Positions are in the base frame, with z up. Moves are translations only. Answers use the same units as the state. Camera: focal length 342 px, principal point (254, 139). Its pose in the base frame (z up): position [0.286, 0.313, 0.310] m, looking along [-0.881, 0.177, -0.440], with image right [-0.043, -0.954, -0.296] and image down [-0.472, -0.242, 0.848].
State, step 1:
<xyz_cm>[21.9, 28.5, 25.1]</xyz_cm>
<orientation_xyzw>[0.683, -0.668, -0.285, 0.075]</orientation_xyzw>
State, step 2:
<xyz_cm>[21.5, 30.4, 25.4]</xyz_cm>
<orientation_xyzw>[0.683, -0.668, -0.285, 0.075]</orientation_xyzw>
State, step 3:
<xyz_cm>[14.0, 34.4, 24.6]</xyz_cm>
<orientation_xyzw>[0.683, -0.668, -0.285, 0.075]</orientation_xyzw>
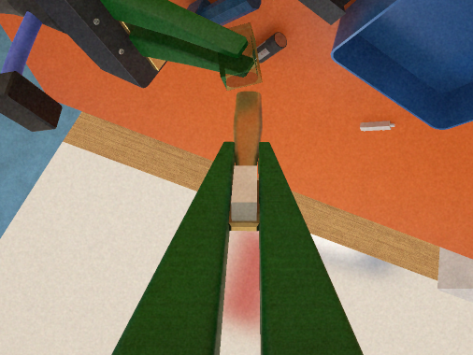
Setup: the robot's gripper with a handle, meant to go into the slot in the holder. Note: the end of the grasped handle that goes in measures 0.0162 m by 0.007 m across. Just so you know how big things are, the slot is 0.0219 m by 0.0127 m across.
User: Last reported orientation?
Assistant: [0.683, -0.668, -0.285, 0.075]

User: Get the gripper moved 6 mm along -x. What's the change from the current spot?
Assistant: [-0.6, 0.0, 0.0]

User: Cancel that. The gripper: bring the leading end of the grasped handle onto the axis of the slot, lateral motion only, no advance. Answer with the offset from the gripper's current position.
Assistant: [-0.1, 0.3, 0.1]

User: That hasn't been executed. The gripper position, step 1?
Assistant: [21.9, 28.5, 25.1]
